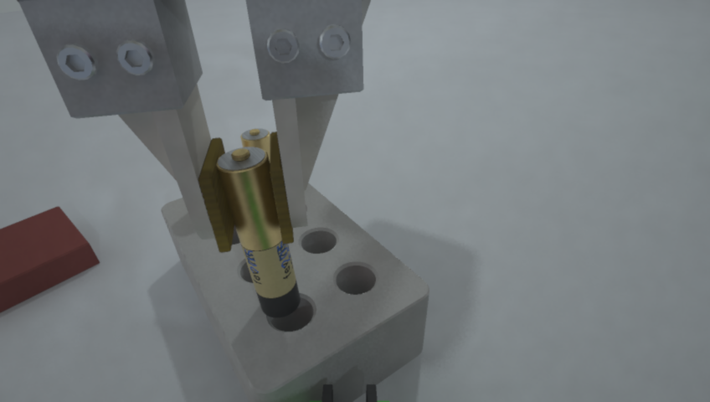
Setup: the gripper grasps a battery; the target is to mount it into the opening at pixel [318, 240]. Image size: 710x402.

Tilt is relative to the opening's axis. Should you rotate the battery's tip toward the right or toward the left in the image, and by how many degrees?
Toward the left, 2°

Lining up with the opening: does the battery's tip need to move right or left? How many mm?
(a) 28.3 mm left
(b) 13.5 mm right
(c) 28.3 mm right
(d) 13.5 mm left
b

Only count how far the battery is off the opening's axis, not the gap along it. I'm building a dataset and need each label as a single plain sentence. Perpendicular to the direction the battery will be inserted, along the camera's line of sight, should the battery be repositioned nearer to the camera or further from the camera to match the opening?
It should be repositioned further from the camera.

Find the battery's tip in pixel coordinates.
[281, 302]

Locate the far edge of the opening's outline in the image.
[316, 229]

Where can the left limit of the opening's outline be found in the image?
[300, 242]

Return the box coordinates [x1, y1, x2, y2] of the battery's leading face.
[262, 288, 299, 318]

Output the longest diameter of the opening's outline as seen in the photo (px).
36

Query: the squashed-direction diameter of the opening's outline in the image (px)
23

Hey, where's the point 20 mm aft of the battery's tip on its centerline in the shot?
[265, 246]

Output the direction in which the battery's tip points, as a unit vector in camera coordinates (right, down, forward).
[0.08, 0.81, 0.59]

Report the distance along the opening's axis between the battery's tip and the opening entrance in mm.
0.3 mm

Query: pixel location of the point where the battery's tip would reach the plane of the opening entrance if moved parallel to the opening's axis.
[281, 303]
